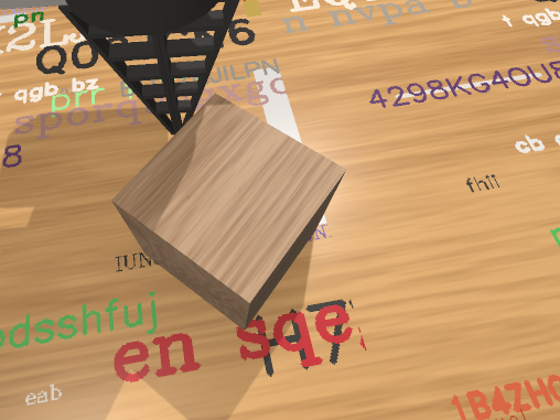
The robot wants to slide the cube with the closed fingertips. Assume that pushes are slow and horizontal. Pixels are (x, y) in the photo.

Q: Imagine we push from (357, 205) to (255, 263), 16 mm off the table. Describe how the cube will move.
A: It slides, and turns clockwise by about 45° (seen from above).
